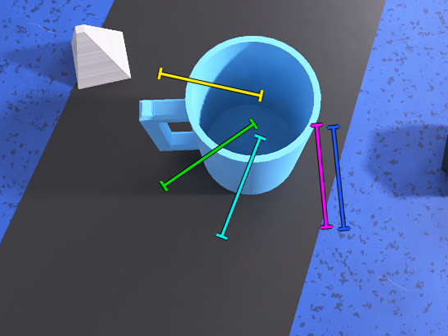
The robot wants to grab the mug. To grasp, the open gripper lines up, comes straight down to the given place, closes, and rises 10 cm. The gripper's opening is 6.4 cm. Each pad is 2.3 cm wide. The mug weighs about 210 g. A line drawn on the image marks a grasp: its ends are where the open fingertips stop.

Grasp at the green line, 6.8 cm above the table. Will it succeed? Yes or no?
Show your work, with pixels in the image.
Open fingertips: (163, 185) and (253, 123)
Way in: clear.
The fingers overlap it by 3.0 cm from their tips.
Width at the pads: 0.6 cm
Once gripped, the pads press on it about 5° from head-on.
Weight: about 210 g
Center of mass: (241, 129), 2.9 cm horizontally from the middle of where it's gripped
The pads can hold that.
Answer: Yes
